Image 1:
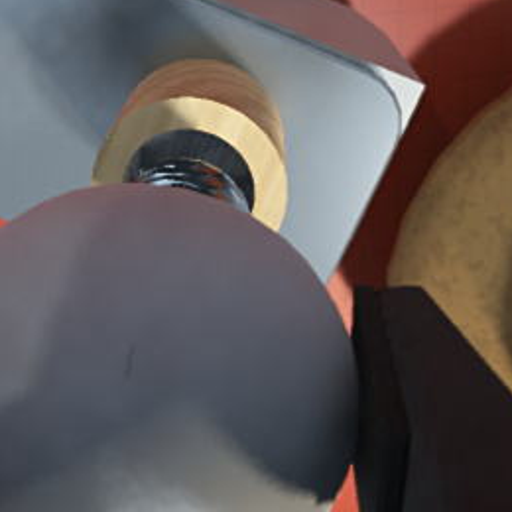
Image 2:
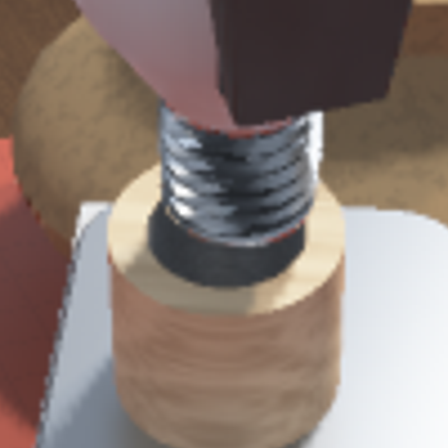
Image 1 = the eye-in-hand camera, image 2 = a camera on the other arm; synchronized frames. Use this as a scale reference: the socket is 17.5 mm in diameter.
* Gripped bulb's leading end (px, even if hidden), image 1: (183, 217)
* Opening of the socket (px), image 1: (188, 192)
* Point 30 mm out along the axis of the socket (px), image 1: (162, 305)
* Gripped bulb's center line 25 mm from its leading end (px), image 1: (158, 318)
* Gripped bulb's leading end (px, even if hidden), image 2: (239, 195)
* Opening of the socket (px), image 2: (226, 231)
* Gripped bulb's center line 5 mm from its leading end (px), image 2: (239, 160)
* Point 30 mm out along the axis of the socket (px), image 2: (225, 16)
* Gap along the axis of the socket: 5.2 mm
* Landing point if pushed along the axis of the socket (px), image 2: (239, 229)
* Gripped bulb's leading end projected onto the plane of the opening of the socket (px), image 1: (186, 202)

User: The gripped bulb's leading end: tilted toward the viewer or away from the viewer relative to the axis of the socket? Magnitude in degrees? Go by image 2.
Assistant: Away, 0.5°

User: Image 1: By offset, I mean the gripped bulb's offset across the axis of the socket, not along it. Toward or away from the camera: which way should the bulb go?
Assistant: Toward the camera

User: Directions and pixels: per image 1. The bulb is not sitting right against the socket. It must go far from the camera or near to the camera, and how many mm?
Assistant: Near to the camera, by 1.4 mm.
